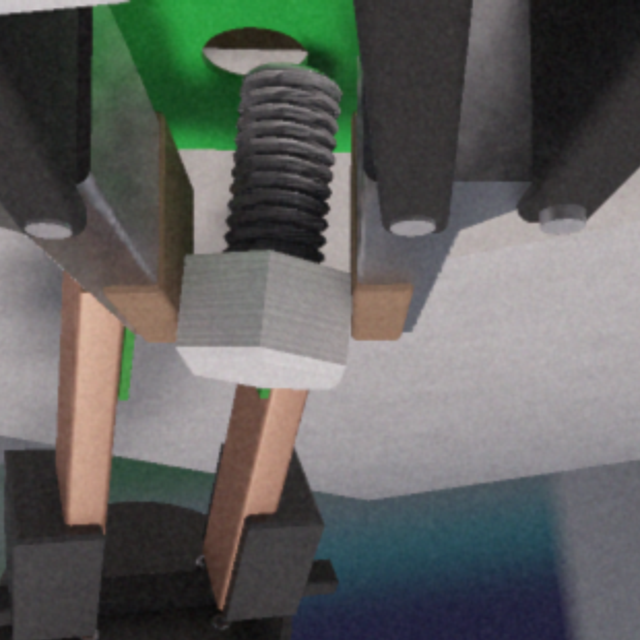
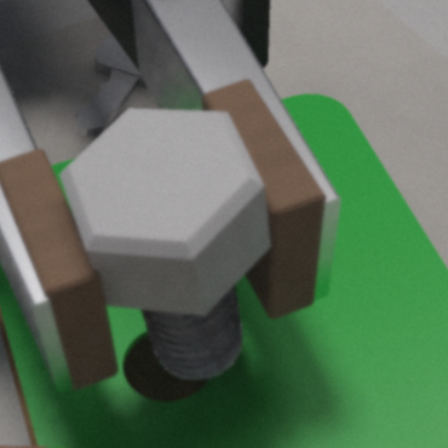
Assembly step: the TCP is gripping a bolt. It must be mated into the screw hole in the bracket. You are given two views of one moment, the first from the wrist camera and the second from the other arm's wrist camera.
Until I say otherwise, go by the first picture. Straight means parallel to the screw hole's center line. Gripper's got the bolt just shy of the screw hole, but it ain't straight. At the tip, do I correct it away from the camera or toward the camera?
Away

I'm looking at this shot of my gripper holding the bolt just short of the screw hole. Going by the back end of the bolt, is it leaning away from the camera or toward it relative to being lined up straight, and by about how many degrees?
Away from the camera, 3°

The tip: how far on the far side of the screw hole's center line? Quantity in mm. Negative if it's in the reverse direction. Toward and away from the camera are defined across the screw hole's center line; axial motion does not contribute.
0.5

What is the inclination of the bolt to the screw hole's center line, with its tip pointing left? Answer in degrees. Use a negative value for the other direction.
-6

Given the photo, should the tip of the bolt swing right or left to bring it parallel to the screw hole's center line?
left

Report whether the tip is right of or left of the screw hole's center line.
right

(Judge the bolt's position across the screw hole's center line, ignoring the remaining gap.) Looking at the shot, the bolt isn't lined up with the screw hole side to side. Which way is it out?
Right
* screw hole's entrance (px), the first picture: [254, 57]
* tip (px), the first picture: [291, 86]
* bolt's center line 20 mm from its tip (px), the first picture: [278, 212]
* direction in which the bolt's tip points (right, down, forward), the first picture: [0.10, -0.99, 0.04]
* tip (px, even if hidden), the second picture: [198, 342]
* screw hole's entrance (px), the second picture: [168, 362]
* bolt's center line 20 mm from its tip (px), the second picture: [182, 278]
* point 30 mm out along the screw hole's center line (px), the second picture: [154, 253]
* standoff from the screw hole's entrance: 4.2 mm
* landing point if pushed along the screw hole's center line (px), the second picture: [199, 356]
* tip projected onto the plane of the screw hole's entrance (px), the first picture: [291, 60]

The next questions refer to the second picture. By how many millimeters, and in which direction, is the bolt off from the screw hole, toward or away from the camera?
0.8 mm away from the camera

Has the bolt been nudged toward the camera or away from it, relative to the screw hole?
Away from it

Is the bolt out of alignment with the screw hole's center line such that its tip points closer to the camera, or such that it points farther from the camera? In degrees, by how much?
4 degrees farther
